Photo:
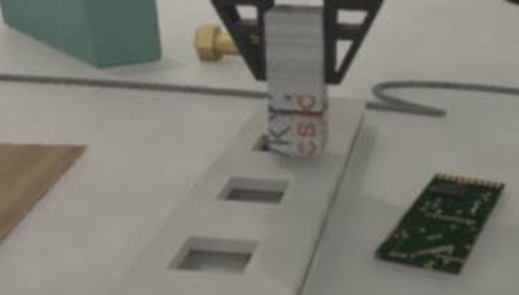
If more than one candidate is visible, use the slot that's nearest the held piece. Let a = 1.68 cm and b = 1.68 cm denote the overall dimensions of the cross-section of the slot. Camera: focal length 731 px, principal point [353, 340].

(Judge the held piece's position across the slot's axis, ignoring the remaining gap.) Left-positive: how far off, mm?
-4.9 mm
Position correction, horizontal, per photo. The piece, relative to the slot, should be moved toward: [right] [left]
Left
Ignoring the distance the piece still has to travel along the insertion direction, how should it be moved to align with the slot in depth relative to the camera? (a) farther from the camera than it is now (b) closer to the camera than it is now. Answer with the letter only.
a
